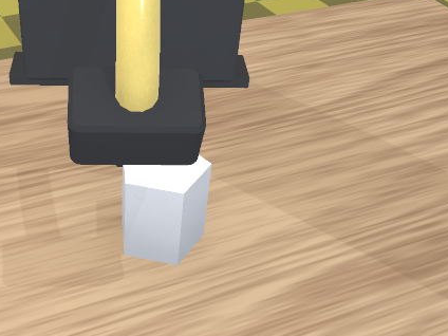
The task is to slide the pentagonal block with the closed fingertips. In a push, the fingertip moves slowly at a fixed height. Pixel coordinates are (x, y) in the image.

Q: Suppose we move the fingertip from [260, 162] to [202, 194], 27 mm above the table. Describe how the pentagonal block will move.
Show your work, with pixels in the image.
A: In the image, it goes mostly left.
The center of mass is at [161, 201]. Projected to the push's height, it's at [161, 190].
The push's line passes below the center of mass.
Pushing left, below the center of mass, turns it clockwise.
Answer: It slides, and turns clockwise by about 30° (seen from above).
